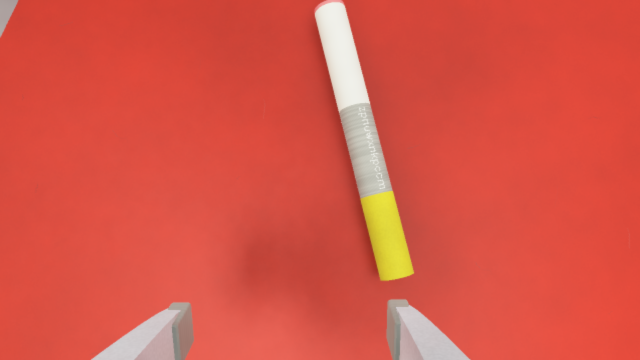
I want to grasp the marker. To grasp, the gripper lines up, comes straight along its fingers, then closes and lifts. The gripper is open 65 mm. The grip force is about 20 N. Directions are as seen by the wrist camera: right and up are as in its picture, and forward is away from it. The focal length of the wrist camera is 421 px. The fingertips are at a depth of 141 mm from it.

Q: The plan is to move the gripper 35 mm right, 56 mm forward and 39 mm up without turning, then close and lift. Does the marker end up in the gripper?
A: No.
